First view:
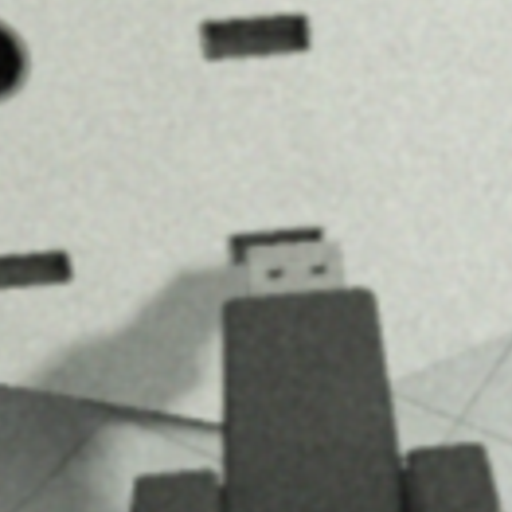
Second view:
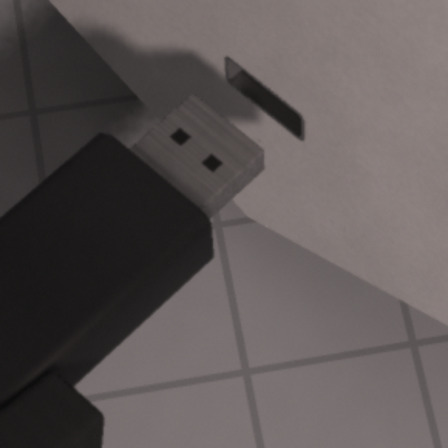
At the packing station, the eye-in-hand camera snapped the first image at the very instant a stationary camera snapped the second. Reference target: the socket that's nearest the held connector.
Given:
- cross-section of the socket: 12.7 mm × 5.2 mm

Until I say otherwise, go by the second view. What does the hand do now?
Shift the held connector 0.0059 m away from the camera. Then slide it straight in.
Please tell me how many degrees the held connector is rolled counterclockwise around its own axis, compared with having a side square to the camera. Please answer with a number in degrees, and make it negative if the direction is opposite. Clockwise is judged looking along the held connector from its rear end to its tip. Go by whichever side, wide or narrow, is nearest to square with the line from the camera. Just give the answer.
24
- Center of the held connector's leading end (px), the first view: (295, 255)
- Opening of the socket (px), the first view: (276, 246)
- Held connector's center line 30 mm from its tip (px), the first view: (309, 435)
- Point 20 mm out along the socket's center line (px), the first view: (282, 351)
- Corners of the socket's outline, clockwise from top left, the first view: (227, 235), (321, 226), (323, 256), (231, 265)
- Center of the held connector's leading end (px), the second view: (229, 130)
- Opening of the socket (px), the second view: (264, 98)
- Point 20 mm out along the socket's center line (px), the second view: (152, 198)
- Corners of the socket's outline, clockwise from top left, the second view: (227, 58), (301, 116), (301, 138), (229, 81)
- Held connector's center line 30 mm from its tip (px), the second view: (49, 291)
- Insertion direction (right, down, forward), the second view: [0.66, -0.66, 0.36]
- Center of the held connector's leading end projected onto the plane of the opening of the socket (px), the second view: (279, 86)
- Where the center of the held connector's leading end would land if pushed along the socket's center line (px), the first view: (292, 213)
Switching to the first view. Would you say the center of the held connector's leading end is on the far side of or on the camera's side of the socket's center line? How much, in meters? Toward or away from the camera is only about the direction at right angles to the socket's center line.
Camera's side, 0.0054 m
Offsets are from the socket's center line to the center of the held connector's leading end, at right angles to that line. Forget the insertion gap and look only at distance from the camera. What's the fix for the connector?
Move it away from the camera.
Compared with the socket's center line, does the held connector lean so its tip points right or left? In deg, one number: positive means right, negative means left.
0
